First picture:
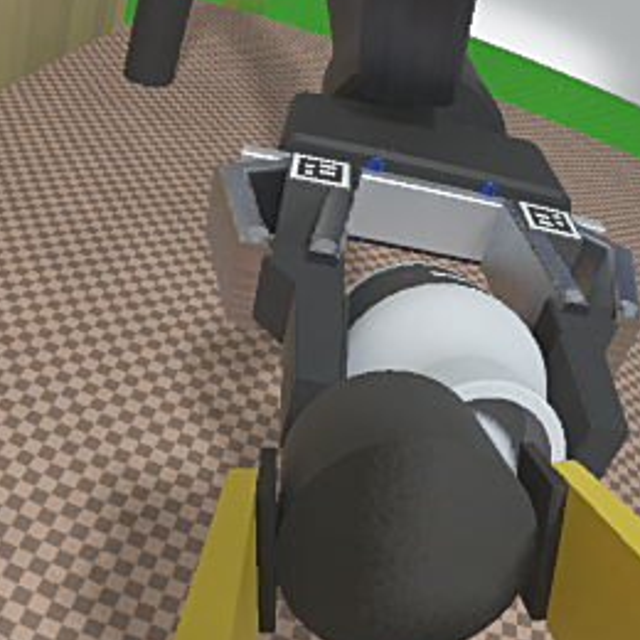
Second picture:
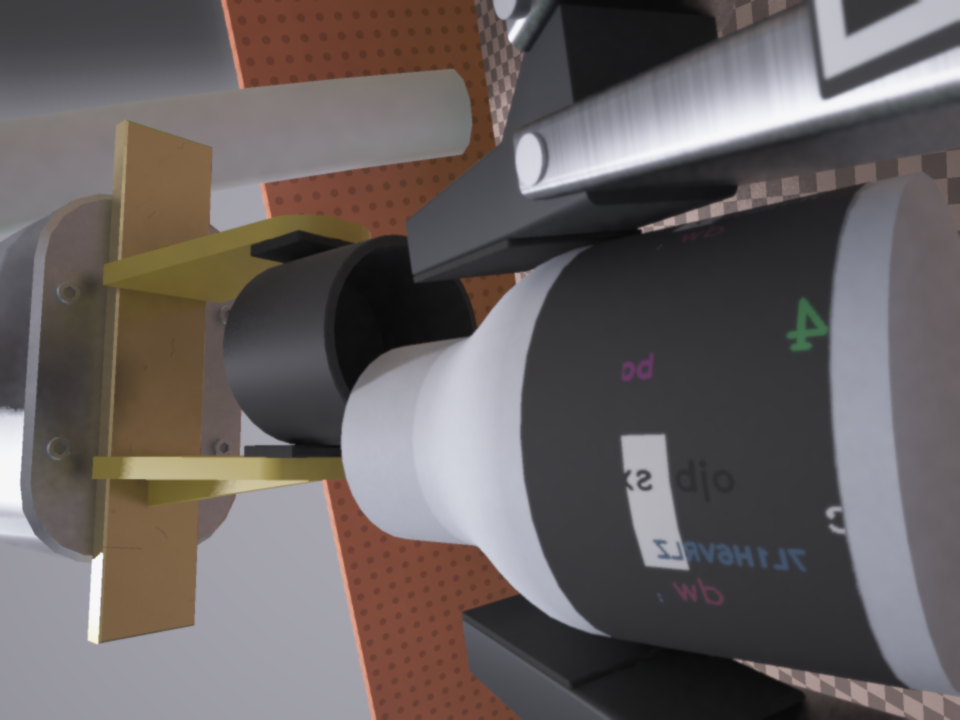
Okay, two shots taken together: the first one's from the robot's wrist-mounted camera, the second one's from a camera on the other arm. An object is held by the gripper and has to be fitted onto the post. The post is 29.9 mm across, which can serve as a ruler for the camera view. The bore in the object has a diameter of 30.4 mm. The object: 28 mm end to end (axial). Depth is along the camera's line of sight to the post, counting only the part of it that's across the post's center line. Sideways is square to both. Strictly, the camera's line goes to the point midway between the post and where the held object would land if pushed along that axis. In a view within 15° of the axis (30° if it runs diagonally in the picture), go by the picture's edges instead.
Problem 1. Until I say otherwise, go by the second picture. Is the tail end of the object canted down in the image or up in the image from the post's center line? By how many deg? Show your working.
Leading end at [410, 338]
20 mm back along its center line: [332, 349]
If it were straight, that would be at [332, 351]
The difference has a component of 1.2 px up in the image
At about 5.64 px/mm, that's 1.2 / 5.64 = 0.2 mm
Its tail end leans asin(0.2 / 20) = 1° that way, so its leading end points down in the image
Final answer: up, 1 degree
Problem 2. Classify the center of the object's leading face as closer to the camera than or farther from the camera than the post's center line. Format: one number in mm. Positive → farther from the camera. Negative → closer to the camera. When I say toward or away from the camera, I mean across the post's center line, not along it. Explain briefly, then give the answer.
The second picture: leading end at [410, 338], post at [414, 441]
The first picture: leading end at [385, 468], post at [482, 467]
Let g be the gap along the axis, d the offset away from the second picture's camera, and s the offset downward in the second picture
s ≈ -16.2 mm
In the second picture it looks 0.3 mm out along the axis: 0.69 g - 0.72 d - 0.07 s = 0.3
In the first picture it looks -7.9 mm out along the axis: 0.48 g + 0.67 d + 0.56 s = -7.9
Solving: g = 0.4 mm, d = 1.5 mm
Final answer: 1.5
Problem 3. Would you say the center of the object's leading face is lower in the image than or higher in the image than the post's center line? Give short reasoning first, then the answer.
Leading end at [410, 338], post at [414, 441]
Gap along the axis ≈ 0.3 mm
Pushed straight on, it lands at [412, 338]
Its miss has a component of 102.5 px up in the image
Scale that way ≈ 6.32 px/mm
Offset = 102.5 / 6.32 = 16.2 mm
Final answer: higher
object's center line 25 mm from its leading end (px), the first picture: [406, 547]
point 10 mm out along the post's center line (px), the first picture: [498, 493]
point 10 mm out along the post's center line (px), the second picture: [373, 442]
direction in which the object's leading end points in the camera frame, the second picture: [0.75, -0.08, -0.66]
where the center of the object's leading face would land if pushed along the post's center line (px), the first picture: [384, 467]
